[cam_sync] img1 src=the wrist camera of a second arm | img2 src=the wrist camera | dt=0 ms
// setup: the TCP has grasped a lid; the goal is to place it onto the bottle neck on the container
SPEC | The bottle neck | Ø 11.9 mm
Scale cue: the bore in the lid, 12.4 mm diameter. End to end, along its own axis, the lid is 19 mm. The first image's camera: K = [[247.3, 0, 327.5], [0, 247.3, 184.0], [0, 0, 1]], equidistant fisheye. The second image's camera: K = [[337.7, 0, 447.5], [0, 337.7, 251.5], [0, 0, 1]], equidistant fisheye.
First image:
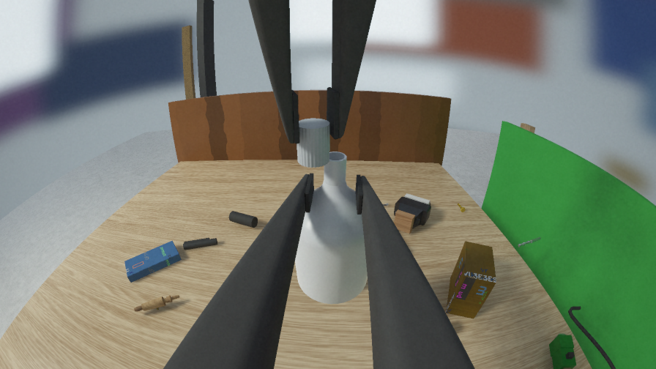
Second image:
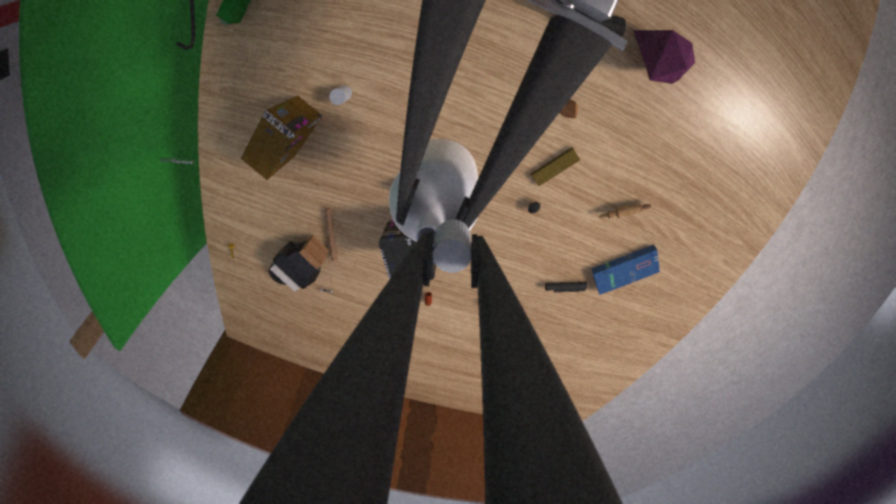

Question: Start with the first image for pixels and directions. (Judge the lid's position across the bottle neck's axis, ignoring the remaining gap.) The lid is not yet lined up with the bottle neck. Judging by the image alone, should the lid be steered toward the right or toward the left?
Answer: Toward the right
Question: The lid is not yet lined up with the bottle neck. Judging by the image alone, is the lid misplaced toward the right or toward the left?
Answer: Toward the left
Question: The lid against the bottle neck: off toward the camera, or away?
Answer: toward the camera
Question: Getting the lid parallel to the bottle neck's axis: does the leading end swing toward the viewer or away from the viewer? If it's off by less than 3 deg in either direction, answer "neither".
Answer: neither
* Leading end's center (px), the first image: (313, 160)
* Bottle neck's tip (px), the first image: (335, 156)
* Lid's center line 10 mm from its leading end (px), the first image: (313, 141)
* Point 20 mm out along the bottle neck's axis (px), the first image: (336, 119)
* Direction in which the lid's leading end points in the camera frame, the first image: [-0.01, 0.84, 0.54]
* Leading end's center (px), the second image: (453, 235)
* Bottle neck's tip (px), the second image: (427, 236)
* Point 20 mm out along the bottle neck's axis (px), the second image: (422, 259)
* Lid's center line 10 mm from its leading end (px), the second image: (452, 245)
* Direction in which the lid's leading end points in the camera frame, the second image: [0.04, -0.50, 0.86]
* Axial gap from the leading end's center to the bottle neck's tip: 0.0 cm
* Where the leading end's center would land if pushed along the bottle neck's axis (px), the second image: (453, 234)
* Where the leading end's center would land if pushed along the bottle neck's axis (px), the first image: (313, 160)
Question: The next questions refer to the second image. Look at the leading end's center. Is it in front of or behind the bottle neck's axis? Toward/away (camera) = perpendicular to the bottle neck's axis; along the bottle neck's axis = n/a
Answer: In front
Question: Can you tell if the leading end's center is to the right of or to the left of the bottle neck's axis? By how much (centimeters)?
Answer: 1.2 cm right
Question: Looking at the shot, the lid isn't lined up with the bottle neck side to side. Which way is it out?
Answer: Right
